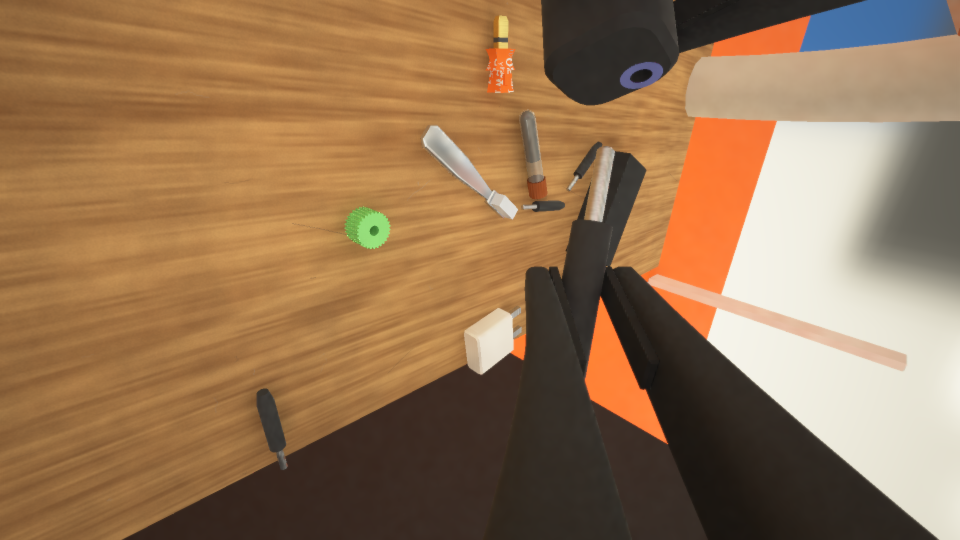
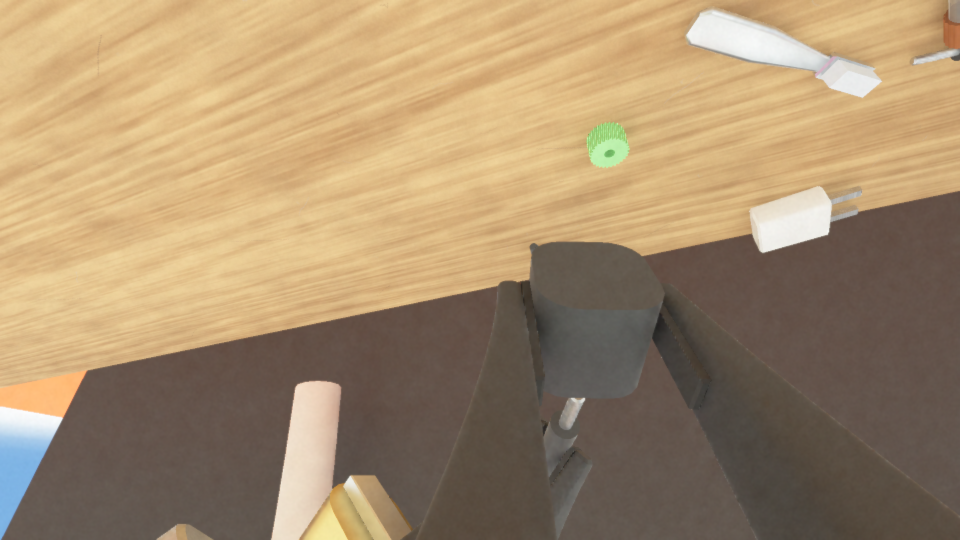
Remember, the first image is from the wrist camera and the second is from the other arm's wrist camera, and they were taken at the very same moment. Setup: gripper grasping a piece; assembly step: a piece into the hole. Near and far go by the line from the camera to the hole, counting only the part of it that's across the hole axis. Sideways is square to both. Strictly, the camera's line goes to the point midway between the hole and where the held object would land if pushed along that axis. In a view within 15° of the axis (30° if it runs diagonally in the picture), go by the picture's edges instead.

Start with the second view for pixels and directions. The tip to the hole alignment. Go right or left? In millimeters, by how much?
Right, 5.7 mm
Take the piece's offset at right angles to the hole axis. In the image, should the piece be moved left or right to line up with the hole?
Right
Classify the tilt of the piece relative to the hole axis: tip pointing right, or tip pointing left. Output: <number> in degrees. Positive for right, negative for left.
+7
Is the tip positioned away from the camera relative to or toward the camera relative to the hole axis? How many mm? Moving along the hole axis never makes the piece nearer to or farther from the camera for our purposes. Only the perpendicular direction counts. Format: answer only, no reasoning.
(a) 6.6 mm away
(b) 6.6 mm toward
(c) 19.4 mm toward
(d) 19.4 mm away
a
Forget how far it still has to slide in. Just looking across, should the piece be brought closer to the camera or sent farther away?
closer
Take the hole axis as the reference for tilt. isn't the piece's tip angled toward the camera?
yes
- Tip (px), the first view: x=606, y=148
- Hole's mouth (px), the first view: x=641, y=75
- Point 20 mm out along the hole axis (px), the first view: x=649, y=156
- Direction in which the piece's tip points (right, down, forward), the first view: [0.20, -0.98, 0.07]
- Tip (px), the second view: x=578, y=395
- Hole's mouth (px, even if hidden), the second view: x=607, y=374
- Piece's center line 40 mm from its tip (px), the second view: x=552, y=452
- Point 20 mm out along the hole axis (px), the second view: x=593, y=430
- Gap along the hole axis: 16.3 mm
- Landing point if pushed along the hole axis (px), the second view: x=586, y=349
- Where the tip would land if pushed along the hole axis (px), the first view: x=601, y=85
